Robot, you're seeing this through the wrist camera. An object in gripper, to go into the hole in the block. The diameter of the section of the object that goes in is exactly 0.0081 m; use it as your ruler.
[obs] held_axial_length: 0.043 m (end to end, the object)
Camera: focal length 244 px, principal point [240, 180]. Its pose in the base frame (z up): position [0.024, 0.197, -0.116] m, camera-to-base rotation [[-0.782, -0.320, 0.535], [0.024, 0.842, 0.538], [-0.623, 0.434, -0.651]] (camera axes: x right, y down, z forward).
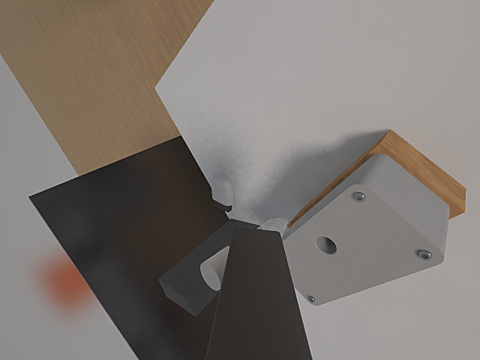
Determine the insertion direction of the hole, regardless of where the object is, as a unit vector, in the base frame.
[0.00, 0.00, -1.00]

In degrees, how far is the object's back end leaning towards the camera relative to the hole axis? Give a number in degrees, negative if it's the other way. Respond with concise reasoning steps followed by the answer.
If it were straight, the object would be seen about 48° from end-on
It's seen about 43° from end-on
Its back end leans 48 - 43 = 5° nearer to the camera, so its tip points further from the camera
Answer: 5

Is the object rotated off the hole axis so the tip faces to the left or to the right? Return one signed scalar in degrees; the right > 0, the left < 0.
6

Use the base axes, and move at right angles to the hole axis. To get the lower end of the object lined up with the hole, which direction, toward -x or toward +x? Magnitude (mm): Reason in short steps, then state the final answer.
Move to the right ≈ 20.9 mm, along [-0.95, 0.32, 0.00]
Move further from the camera ≈ 17.3 mm, along [0.32, 0.95, 0.00]
x: 20.9 × -0.95 + 17.3 × 0.32 = -14.3 mm
Answer: -x, 14.3 mm

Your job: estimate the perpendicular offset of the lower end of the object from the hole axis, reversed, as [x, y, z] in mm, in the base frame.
[-14.2, 23.1, 0.0]

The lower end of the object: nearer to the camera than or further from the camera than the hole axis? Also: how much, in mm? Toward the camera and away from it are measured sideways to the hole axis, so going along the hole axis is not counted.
Nearer, 17.3 mm

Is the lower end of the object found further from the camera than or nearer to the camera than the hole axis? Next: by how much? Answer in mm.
Nearer, 17.3 mm
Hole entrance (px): [325, 245]
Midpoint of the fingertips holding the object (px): [253, 247]
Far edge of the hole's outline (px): [320, 250]
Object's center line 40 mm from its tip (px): [217, 270]
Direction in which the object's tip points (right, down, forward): [0.68, -0.30, 0.67]
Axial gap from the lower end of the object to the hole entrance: 19.1 mm
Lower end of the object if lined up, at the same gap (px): [309, 271]
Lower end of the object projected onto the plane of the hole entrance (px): [305, 199]
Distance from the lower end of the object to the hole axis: 27.1 mm
